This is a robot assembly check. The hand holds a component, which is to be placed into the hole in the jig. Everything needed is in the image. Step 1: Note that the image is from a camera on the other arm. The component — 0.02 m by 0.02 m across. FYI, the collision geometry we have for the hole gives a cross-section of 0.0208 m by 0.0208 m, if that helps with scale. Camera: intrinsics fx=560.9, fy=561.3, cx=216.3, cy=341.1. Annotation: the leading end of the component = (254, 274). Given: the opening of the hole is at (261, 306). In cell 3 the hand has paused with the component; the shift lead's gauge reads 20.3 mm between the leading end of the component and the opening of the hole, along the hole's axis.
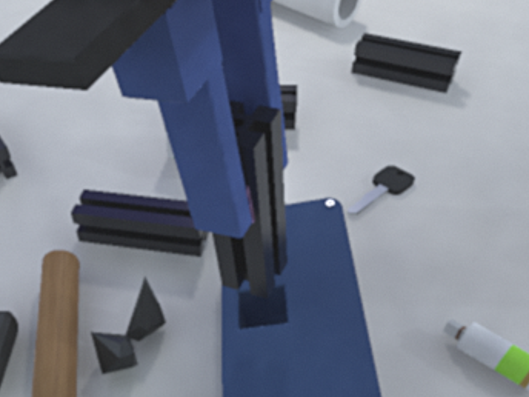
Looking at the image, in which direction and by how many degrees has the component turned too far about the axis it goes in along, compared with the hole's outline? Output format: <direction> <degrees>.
clockwise 26.7
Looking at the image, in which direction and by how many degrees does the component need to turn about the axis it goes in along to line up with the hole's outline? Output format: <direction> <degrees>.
counterclockwise 26.7
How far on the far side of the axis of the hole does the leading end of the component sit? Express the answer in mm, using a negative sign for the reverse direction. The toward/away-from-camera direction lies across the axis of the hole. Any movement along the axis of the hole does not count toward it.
0
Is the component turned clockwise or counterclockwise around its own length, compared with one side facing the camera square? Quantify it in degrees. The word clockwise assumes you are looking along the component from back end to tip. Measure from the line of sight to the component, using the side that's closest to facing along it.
Clockwise, 29.1°
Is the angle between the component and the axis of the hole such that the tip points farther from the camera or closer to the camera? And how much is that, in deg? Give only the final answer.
Farther, 2.9°
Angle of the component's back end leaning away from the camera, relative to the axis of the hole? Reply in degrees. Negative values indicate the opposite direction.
-2.9
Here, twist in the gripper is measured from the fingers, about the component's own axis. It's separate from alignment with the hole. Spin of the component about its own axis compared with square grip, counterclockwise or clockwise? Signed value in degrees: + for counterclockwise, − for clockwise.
0.0
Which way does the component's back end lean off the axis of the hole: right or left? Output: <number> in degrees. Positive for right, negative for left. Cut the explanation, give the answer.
3.8
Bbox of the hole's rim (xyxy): [237, 285, 287, 328]
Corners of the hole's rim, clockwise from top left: (237, 291), (284, 285), (287, 322), (238, 328)
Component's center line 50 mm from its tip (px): (243, 173)
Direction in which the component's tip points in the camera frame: [0.13, 0.56, 0.81]
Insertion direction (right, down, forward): [0.20, 0.59, 0.78]
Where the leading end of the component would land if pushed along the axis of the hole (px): (261, 306)
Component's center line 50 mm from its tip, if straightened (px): (232, 171)
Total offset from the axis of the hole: 0 mm
